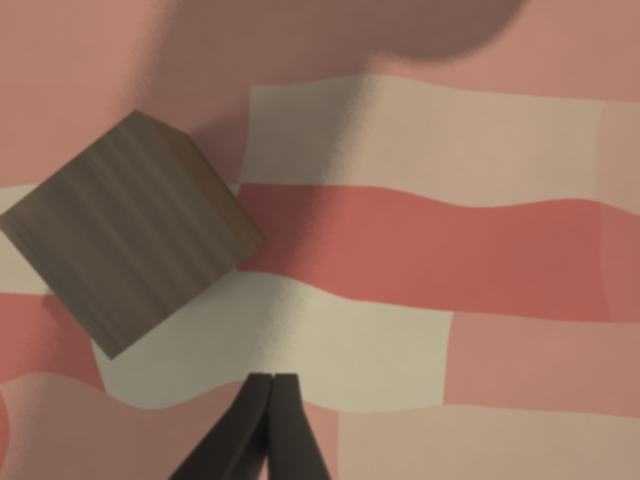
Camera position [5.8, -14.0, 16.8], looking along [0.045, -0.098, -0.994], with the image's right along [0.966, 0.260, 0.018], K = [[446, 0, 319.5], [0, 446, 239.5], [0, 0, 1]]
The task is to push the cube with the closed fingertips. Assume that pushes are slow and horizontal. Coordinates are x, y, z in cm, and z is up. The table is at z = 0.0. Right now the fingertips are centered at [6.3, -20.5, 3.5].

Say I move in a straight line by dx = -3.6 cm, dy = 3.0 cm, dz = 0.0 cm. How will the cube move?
It slides along with almost no turn.
